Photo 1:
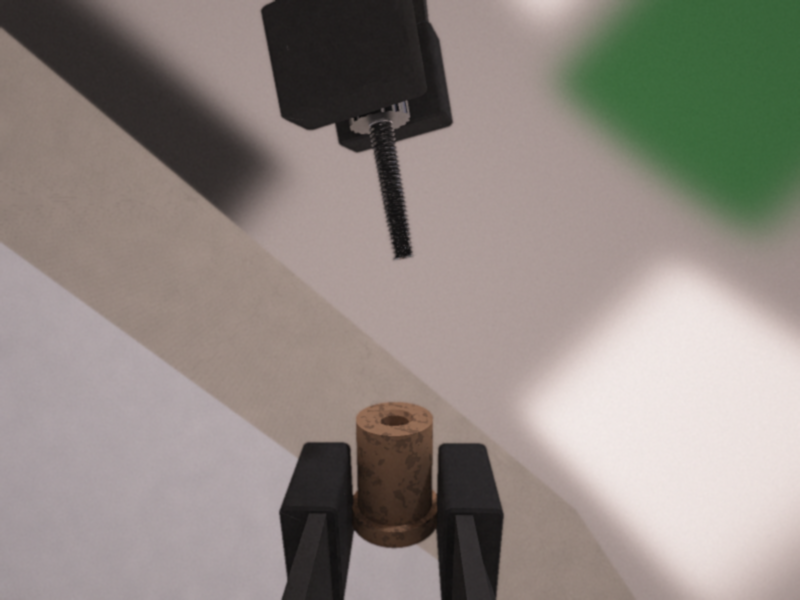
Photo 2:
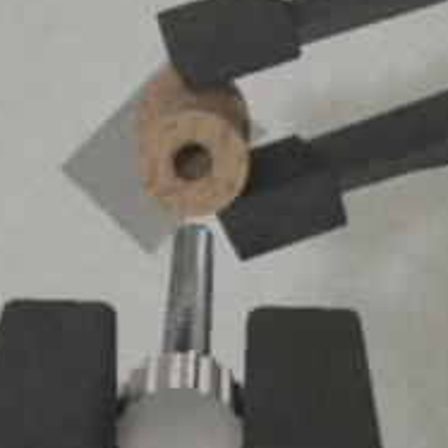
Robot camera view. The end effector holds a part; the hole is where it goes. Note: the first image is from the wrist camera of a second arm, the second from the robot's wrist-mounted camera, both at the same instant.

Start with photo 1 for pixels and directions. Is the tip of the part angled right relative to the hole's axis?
Yes

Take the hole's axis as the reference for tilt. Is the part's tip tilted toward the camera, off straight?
Yes.

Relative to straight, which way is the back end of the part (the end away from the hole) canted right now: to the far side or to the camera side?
Far side

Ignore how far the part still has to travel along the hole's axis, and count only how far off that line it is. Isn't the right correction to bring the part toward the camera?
No

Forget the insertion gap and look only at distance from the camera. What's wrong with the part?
Too close to the camera.
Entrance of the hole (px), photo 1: (394, 417)
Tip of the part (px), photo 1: (404, 258)
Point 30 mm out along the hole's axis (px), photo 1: (393, 280)
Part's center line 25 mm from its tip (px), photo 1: (382, 133)
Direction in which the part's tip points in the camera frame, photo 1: [0.18, 0.98, 0.07]
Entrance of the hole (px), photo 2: (192, 164)
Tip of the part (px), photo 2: (194, 239)
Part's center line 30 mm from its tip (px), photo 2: (180, 425)
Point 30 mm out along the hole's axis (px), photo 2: (192, 242)
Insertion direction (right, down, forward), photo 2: [-0.04, -0.16, 0.99]
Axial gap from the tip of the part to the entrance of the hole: 34.4 mm
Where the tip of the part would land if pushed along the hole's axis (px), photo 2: (194, 150)
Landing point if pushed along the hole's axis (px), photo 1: (404, 419)
